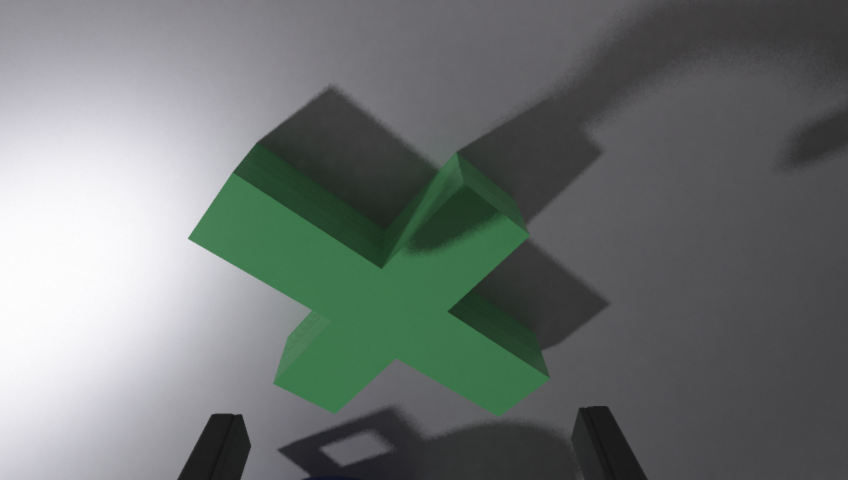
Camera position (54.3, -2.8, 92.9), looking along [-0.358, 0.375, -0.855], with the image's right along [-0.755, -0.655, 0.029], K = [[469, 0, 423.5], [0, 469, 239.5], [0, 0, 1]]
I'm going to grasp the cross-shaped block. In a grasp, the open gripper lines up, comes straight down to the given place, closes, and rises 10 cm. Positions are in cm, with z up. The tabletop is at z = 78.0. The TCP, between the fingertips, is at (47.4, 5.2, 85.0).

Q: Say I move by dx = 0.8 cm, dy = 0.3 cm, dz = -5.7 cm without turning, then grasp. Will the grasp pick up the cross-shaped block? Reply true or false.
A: true

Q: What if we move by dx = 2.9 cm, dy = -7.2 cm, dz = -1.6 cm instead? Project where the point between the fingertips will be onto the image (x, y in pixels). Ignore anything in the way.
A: (527, 132)

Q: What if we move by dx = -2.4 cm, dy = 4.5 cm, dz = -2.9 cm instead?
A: (381, 446)

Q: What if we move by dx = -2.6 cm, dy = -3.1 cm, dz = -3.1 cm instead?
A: (540, 325)

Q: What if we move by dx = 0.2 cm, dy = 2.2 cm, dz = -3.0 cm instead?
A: (365, 379)

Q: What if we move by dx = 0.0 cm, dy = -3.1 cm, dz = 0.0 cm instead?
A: (496, 360)

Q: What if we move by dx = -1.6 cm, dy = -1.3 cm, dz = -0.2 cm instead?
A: (489, 420)
